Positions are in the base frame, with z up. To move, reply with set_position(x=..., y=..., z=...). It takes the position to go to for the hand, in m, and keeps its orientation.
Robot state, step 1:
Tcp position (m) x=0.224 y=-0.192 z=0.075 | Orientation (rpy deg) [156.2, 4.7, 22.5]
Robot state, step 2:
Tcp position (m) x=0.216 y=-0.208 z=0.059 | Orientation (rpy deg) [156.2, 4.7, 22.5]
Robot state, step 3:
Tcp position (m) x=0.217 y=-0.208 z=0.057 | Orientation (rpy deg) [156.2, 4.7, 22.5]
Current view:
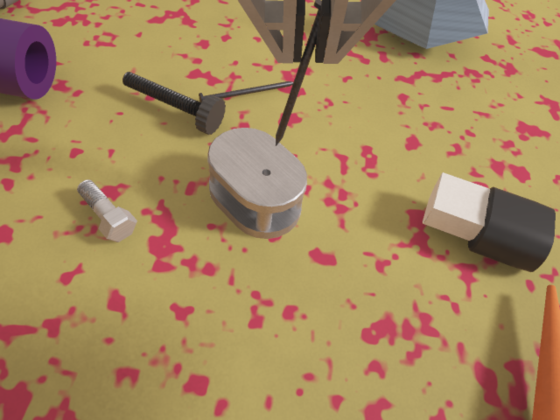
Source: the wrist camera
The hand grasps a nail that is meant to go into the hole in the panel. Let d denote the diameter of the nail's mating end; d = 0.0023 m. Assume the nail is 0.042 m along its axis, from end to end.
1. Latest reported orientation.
[156.2, 4.7, 22.5]
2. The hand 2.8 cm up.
set_position(x=0.217, y=-0.208, z=0.085)
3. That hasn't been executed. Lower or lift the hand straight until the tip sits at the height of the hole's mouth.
set_position(x=0.217, y=-0.208, z=0.045)
